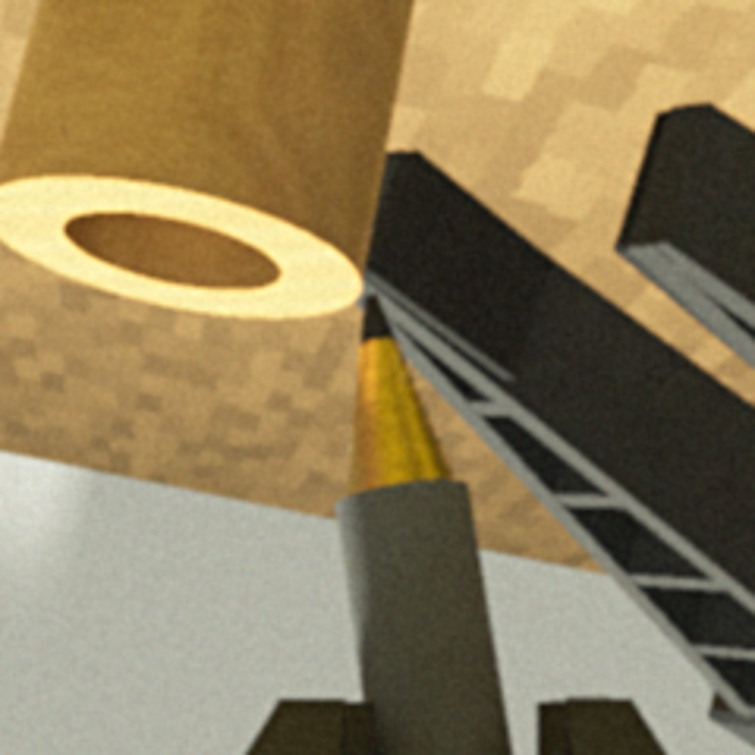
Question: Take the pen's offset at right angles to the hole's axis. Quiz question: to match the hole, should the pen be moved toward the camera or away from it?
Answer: Away from it
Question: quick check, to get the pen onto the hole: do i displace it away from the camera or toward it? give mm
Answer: away from the camera, 3 mm
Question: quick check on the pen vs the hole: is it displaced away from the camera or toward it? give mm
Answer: toward the camera, 3 mm
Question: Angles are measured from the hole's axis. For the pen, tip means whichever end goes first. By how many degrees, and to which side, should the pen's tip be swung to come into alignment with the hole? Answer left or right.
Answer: 18.6 degrees, right
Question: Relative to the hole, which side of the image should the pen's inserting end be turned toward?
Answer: Right
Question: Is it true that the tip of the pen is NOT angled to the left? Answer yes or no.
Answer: no
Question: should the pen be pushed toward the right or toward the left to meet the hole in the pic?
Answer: toward the left
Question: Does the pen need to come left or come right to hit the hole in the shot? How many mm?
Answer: Left, 15 mm
